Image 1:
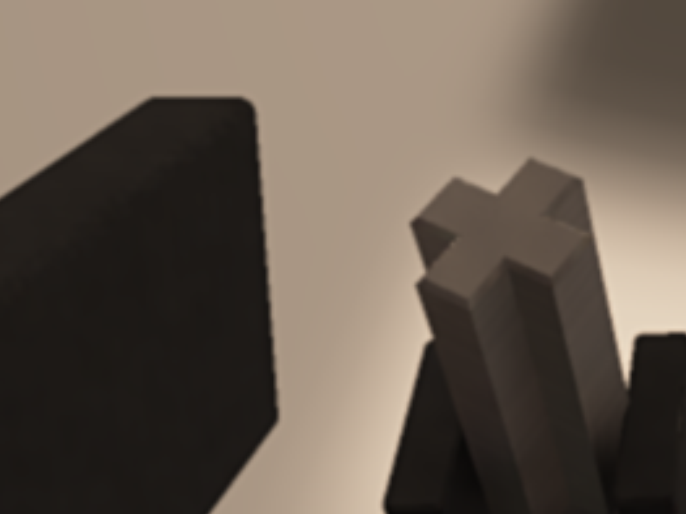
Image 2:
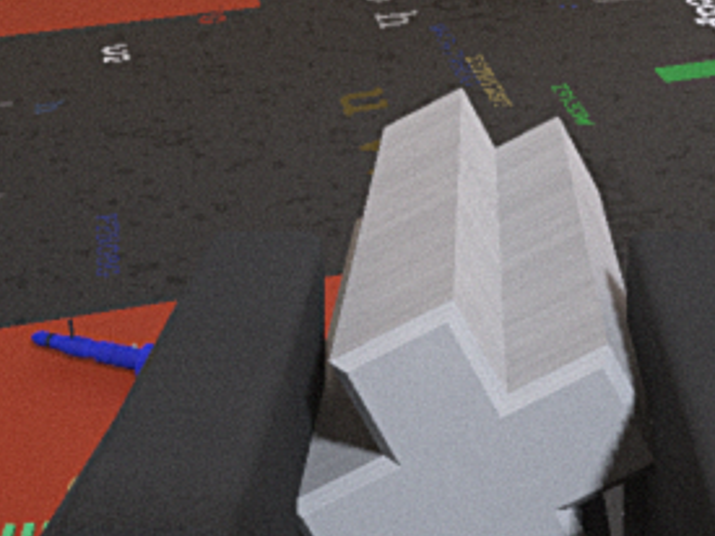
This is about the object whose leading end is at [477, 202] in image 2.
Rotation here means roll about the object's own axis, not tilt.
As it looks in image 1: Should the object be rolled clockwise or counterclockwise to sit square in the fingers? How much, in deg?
Counterclockwise, 28°

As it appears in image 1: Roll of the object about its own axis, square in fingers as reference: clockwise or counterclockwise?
Clockwise

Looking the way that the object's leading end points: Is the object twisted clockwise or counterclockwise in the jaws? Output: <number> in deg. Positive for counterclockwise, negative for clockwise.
28
